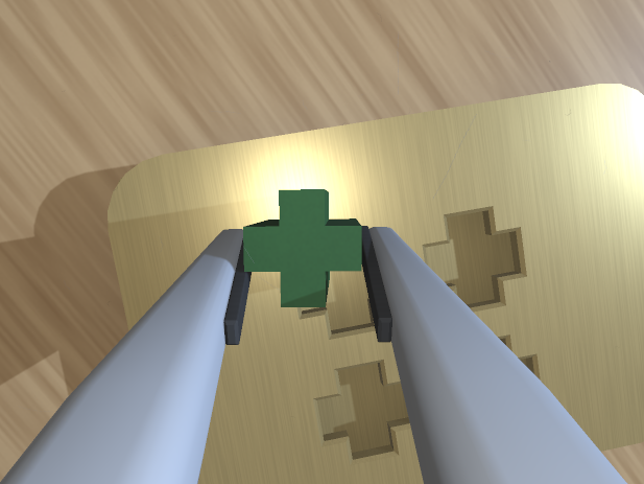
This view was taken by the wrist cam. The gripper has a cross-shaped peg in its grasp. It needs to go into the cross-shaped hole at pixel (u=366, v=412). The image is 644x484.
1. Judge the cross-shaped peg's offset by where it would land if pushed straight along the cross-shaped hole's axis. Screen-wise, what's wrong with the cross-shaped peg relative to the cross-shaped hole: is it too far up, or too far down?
It's too far up on the screen.
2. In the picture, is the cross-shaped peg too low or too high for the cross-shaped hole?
It's too high in the picture.
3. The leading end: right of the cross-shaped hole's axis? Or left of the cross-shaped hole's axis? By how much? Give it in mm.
13.4 mm left
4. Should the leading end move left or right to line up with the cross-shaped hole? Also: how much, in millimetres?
13.4 mm right
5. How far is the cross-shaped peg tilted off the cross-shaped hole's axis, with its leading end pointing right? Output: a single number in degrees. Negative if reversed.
+8
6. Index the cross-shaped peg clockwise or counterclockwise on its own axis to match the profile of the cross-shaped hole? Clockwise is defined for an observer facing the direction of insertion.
counterclockwise
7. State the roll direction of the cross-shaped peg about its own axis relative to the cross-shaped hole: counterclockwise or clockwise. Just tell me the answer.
clockwise
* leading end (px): (312, 236)
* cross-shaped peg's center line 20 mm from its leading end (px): (307, 242)
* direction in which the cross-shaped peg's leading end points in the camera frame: [0.04, -0.09, 1.00]
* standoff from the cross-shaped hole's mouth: 3.0 mm
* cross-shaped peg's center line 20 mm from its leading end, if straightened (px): (322, 243)
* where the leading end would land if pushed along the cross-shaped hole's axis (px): (311, 235)
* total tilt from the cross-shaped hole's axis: 8°
